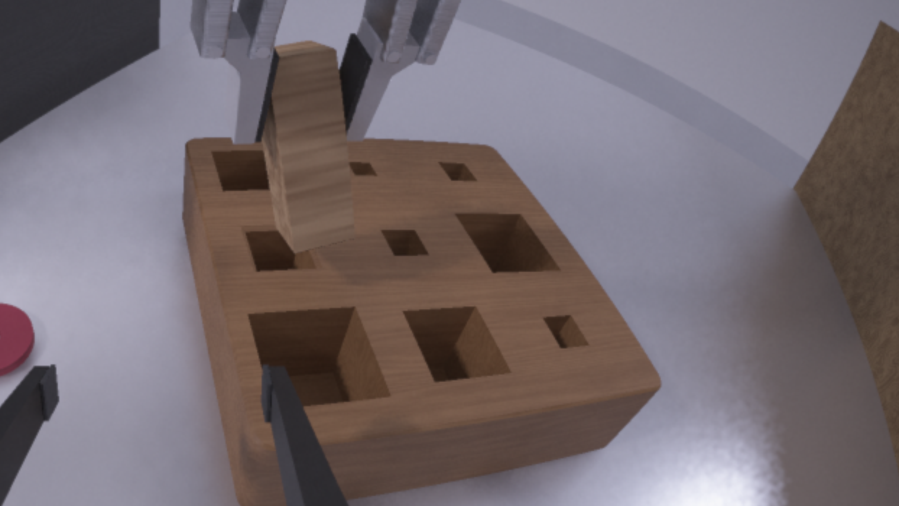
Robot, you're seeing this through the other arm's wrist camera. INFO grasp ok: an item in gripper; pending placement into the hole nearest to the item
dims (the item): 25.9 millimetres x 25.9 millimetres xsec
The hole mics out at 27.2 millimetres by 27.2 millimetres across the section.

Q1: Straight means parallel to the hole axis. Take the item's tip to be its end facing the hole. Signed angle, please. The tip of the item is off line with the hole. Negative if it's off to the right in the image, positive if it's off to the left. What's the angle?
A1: -17°
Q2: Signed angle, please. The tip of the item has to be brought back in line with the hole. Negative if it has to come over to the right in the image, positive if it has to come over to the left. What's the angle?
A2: 17°
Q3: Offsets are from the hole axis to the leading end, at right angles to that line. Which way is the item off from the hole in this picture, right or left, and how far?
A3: Right, 13.2 mm
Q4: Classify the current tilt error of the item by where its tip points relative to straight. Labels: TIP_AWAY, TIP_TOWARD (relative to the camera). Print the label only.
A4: TIP_TOWARD
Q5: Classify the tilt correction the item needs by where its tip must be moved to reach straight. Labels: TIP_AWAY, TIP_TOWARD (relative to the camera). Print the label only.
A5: TIP_AWAY
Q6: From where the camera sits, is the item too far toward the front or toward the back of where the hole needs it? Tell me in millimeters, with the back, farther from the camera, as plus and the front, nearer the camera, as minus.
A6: -11.9 mm
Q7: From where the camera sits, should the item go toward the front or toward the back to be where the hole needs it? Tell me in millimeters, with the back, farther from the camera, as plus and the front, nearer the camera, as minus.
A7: +11.9 mm
